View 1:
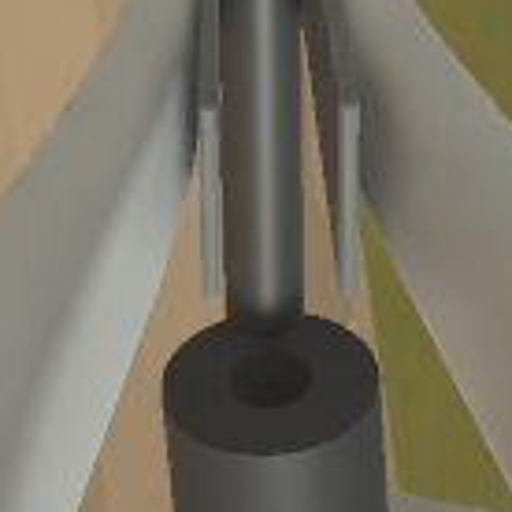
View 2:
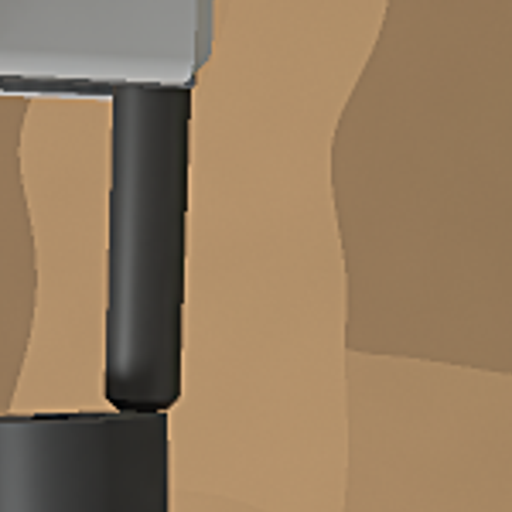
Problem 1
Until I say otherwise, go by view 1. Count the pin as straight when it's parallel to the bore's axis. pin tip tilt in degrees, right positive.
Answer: -4

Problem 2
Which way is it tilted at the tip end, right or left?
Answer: left

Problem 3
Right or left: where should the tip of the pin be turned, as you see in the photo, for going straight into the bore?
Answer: right

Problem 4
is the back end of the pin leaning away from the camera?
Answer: yes

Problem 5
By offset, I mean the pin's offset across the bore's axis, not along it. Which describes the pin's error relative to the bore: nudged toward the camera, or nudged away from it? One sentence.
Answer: It's nudged away from the camera.

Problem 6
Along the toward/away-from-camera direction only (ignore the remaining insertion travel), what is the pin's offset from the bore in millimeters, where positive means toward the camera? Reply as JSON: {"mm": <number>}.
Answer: {"mm": -6.9}
